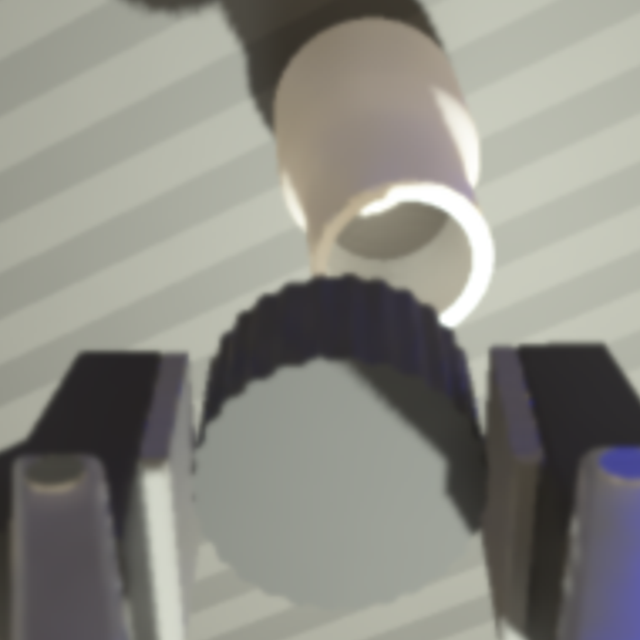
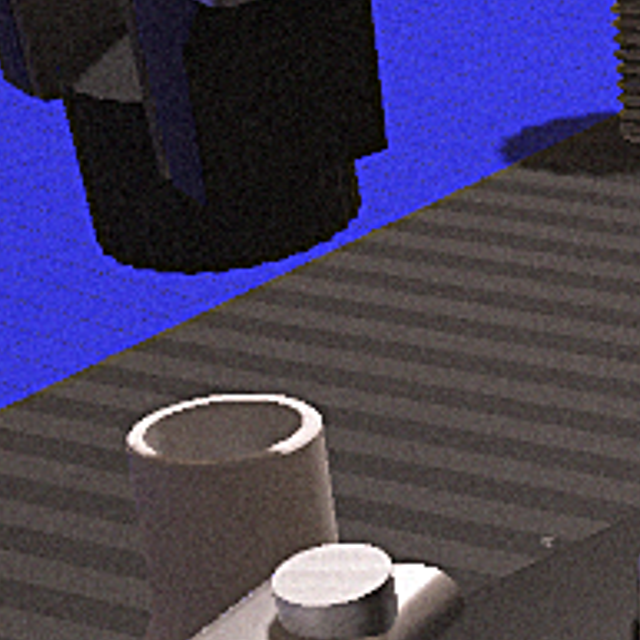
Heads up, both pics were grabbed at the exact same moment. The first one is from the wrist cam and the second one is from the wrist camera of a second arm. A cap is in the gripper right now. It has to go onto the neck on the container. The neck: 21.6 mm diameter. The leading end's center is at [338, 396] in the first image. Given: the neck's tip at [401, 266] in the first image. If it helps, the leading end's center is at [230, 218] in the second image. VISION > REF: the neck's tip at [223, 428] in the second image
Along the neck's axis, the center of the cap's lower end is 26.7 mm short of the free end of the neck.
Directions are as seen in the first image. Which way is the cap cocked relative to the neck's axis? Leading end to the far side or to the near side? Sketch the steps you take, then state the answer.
If it were straight, the cap would be seen about 34° from end-on
It's seen about 28° from end-on
Its tail end leans 34 - 28 = 6° to the near side, so its leading end points to the far side
Final answer: Far side
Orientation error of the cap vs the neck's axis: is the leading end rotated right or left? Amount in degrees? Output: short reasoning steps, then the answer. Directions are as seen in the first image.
Leading end at [338, 396]
10 mm back along its center line: [338, 445]
If it were straight, that would be at [345, 452]
The difference has a component of 5.0 px left
At about 10.23 px/mm, that's 5.0 / 10.23 = 0.5 mm
Its tail end leans asin(0.5 / 10) = 3° that way, so its leading end points right
Final answer: 3 deg right
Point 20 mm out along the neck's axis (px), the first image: [420, 355]
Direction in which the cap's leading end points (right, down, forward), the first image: [0.06, -0.54, 0.84]
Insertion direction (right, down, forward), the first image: [-0.01, -0.61, 0.79]
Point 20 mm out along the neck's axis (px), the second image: [197, 258]
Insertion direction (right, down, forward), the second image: [0.02, 0.89, 0.45]
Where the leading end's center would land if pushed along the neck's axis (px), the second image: [264, 451]
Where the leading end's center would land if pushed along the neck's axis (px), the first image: [322, 273]
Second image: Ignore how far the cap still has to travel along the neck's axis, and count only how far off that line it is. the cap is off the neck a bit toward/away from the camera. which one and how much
toward, 8.5 mm
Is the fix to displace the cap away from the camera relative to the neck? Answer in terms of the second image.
Yes
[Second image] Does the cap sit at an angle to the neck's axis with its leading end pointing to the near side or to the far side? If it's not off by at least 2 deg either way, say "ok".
Far side
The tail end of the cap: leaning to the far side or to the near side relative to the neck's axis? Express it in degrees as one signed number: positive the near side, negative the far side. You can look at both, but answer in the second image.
5
